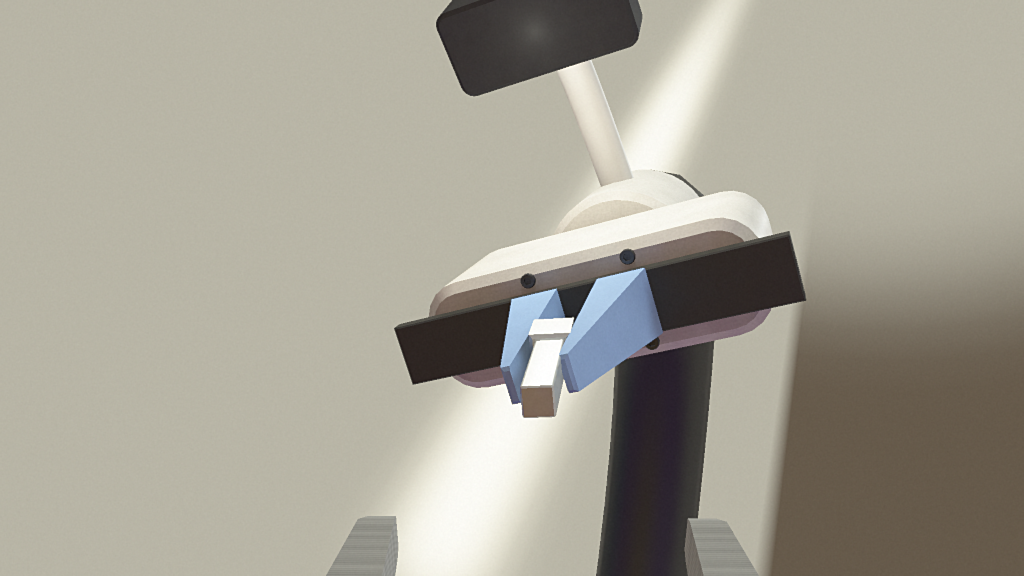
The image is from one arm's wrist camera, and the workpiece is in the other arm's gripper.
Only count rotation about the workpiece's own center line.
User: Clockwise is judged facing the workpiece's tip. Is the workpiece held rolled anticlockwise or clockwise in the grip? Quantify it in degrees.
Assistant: clockwise, 12°

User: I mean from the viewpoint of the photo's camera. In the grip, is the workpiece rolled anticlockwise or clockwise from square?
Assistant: clockwise

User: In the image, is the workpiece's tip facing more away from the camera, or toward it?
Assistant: toward
